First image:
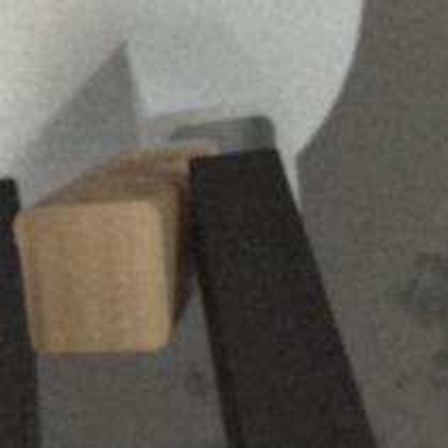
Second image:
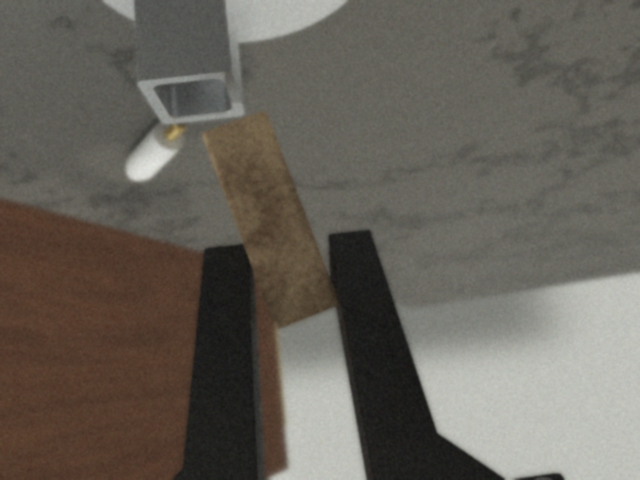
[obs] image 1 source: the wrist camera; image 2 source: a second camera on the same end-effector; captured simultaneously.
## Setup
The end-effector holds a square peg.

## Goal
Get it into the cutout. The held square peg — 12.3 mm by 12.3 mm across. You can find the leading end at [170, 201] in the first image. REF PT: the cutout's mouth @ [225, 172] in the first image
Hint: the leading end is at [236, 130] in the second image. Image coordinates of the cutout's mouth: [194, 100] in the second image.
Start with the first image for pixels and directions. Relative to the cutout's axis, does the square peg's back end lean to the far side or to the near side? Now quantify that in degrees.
Near side, 15°
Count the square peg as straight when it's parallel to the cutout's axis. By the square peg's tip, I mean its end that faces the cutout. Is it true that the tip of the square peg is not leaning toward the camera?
Yes
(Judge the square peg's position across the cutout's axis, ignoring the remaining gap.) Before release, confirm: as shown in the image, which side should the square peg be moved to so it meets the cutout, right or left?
Right
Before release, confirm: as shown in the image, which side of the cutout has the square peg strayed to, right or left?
Left
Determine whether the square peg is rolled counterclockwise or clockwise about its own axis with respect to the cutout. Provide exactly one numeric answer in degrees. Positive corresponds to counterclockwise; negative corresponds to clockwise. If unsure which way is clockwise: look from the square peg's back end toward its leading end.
-2
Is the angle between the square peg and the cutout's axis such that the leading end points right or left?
Right
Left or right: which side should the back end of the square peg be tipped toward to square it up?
Right
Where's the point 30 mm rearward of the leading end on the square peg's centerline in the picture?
[110, 259]
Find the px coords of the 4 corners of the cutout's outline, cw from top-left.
[166, 129], [273, 113], [283, 214], [179, 230]
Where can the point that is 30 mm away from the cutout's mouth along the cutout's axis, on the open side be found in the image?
[270, 271]
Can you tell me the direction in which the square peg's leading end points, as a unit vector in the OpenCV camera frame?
[0.18, -0.14, 0.97]
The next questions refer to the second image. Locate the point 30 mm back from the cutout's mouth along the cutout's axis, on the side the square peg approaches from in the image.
[205, 252]
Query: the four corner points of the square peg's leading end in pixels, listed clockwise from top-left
[200, 132], [266, 109], [267, 128], [209, 148]
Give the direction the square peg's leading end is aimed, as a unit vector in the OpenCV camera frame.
[-0.36, -0.93, 0.03]
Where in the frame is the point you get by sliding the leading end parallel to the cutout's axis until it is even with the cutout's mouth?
[233, 96]
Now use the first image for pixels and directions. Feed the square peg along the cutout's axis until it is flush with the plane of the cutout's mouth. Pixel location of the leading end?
[164, 181]
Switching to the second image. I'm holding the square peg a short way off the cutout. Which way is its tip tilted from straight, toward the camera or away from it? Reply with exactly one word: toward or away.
toward
